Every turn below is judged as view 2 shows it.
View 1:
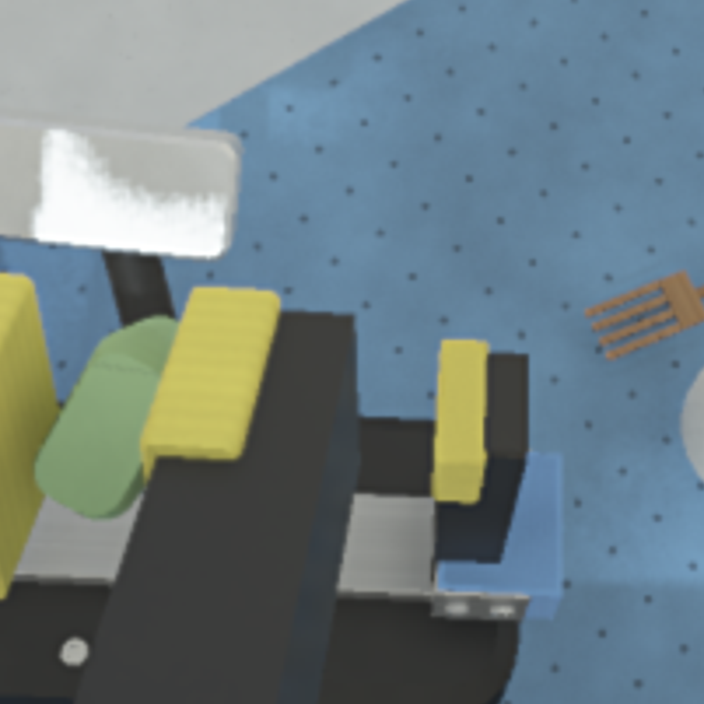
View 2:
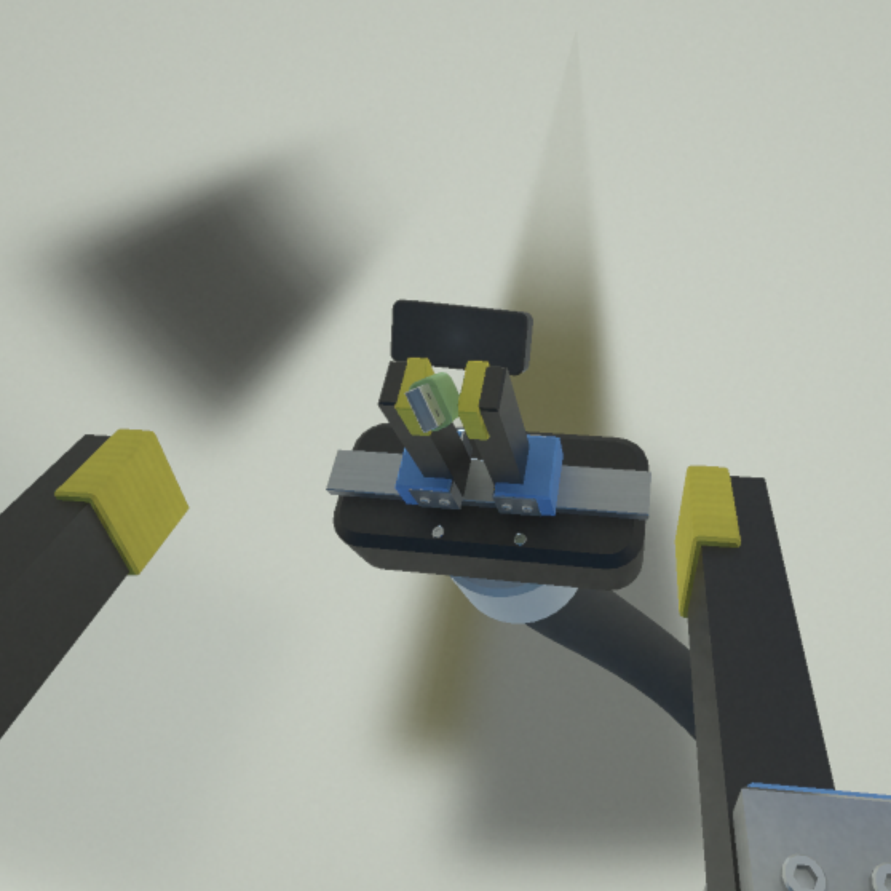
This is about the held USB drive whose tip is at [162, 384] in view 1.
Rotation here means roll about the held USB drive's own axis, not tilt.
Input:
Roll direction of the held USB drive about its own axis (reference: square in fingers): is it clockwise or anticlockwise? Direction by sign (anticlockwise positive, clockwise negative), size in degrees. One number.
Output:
26
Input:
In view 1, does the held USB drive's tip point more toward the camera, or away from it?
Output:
Away
